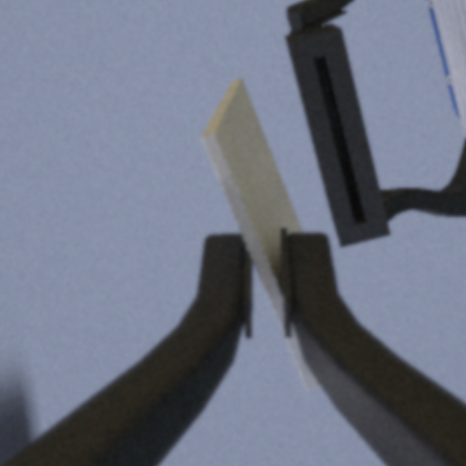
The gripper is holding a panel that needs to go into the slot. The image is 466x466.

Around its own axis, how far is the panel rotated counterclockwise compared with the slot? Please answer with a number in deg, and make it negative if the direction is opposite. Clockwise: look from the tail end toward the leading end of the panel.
6.0

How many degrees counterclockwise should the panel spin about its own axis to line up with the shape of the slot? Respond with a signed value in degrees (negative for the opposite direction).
-6.0

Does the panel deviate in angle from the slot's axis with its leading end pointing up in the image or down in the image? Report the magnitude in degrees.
1.8 degrees up

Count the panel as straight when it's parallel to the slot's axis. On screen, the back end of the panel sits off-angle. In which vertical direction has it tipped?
Down

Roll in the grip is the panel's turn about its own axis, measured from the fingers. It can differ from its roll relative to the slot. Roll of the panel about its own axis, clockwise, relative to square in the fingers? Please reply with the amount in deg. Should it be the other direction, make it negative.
-20.1

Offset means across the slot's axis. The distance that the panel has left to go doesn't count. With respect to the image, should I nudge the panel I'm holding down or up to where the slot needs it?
up

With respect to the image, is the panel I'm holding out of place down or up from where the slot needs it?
down

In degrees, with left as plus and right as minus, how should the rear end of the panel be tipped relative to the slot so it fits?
-3.0°

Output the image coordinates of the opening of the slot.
(341, 142)

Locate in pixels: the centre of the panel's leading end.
(274, 172)

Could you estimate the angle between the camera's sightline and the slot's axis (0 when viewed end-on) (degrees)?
15.0

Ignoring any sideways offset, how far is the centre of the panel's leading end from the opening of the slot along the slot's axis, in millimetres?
Hard to tell from nearly end-on: probably 9 to 29 mm. A side view would settle it.

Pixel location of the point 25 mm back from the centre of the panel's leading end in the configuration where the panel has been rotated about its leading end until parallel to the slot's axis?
(276, 206)

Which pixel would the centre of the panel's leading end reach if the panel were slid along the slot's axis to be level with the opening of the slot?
(272, 147)
